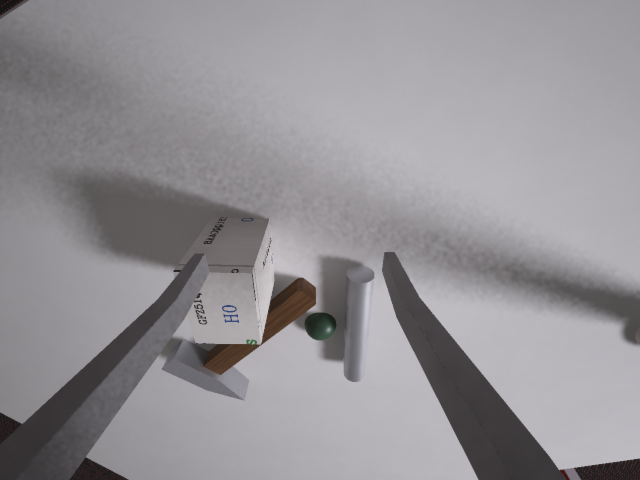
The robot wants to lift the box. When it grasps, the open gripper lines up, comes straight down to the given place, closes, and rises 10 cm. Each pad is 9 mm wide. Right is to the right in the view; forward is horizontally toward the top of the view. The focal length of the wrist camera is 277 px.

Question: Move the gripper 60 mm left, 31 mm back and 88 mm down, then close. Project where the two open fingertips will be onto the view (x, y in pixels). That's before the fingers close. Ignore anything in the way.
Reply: [175, 225] and [271, 224]

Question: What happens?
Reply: The fingers miss it, and close on air.
